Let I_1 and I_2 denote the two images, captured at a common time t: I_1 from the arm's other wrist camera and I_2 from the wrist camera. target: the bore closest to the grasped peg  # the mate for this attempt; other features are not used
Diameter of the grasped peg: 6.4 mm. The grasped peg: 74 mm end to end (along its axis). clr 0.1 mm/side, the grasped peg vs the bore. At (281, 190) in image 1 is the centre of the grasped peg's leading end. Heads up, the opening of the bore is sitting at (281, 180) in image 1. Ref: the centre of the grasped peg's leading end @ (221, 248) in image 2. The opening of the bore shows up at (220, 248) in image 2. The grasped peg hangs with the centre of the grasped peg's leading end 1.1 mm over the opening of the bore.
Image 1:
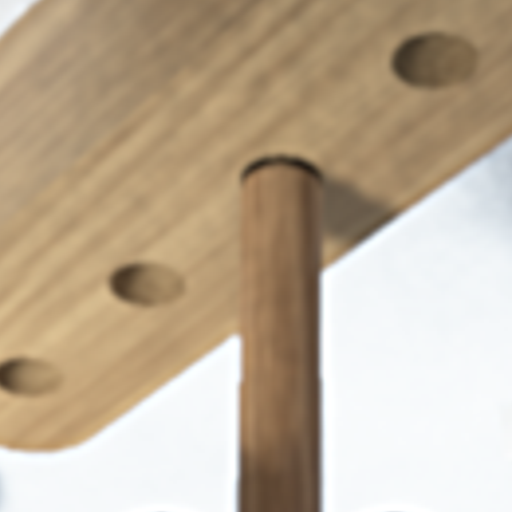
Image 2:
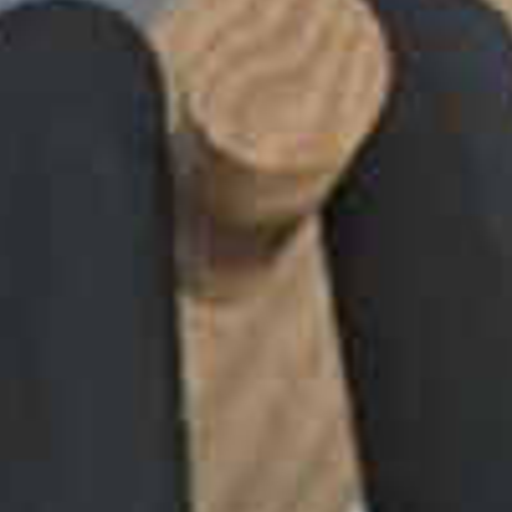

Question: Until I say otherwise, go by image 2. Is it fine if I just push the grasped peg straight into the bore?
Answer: Yes. It's lined up and straight, so slide it straight in.
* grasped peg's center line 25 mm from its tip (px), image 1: (280, 471)
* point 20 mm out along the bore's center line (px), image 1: (280, 397)
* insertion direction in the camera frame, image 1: [0.01, -0.76, 0.65]
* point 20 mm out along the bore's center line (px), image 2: (231, 218)
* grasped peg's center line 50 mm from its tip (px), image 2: (254, 151)
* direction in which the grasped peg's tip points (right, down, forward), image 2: [0.03, 0.23, 0.97]
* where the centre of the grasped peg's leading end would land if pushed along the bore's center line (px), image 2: (220, 250)
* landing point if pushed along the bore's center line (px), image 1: (281, 179)

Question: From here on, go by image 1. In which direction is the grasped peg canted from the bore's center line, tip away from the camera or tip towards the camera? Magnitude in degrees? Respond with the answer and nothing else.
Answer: 0°

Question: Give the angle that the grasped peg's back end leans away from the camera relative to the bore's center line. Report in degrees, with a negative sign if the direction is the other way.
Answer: 0
